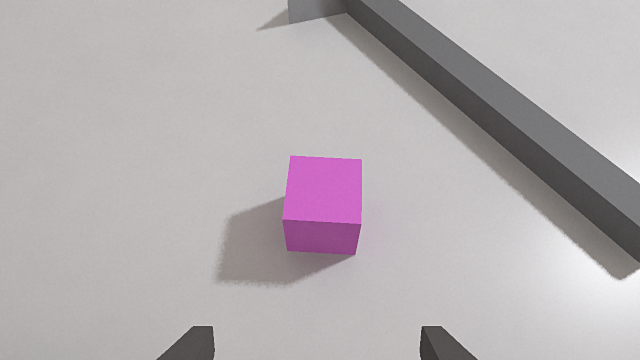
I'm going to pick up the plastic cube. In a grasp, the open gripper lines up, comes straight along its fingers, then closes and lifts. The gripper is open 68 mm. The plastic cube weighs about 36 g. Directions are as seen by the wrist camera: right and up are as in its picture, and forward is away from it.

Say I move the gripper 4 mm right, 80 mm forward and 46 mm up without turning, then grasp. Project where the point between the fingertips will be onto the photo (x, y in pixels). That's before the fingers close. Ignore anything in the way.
(326, 191)

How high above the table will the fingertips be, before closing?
8 mm

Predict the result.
It's held firmly, and lifts cleanly.

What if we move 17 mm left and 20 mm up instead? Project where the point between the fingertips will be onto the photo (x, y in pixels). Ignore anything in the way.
(264, 277)
